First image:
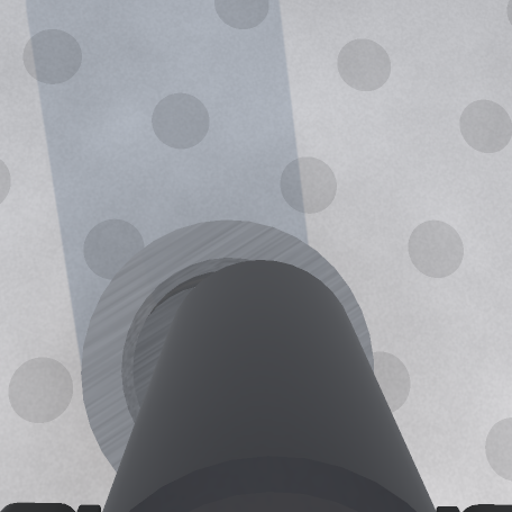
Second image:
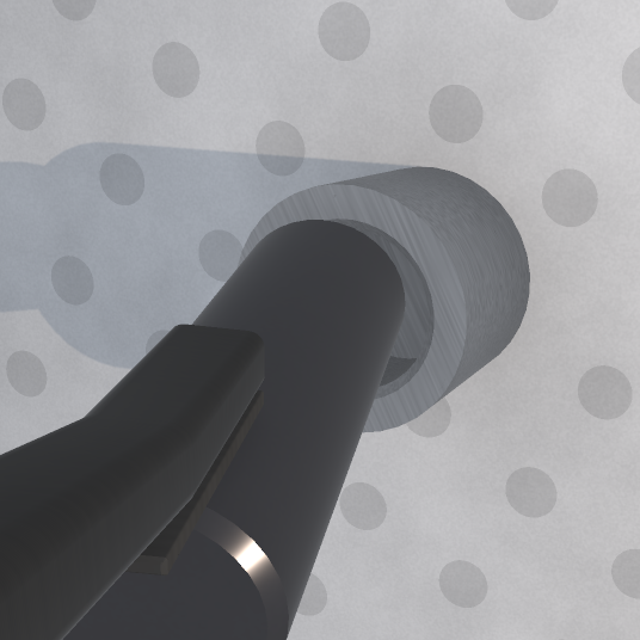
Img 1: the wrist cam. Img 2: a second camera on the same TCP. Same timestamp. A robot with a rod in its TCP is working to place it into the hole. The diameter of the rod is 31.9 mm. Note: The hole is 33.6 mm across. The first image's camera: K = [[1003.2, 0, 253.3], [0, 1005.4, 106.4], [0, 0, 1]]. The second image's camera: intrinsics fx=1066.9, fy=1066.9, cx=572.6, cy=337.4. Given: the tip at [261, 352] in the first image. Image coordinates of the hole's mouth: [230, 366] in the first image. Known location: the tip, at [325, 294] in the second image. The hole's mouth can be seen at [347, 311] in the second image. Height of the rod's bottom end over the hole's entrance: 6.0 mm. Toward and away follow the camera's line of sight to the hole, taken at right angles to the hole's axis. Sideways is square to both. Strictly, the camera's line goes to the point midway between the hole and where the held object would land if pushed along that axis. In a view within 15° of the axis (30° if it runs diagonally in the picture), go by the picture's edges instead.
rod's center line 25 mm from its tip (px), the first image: [262, 395]
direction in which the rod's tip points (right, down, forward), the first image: [0.00, 0.00, 1.00]
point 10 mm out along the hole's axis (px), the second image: [323, 322]
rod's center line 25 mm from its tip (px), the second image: [294, 348]
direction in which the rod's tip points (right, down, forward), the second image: [0.00, -0.41, 0.91]
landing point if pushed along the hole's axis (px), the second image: [339, 288]
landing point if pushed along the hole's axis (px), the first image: [255, 353]
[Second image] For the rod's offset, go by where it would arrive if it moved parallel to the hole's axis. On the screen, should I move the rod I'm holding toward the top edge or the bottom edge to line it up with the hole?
bottom
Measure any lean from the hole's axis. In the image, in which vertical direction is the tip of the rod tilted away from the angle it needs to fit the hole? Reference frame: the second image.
Up
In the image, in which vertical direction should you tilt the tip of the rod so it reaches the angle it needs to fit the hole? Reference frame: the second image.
Down
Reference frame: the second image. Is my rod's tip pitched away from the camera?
Yes.
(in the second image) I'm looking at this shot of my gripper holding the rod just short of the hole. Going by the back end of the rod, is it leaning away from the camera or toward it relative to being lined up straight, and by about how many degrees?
Toward the camera, 9°
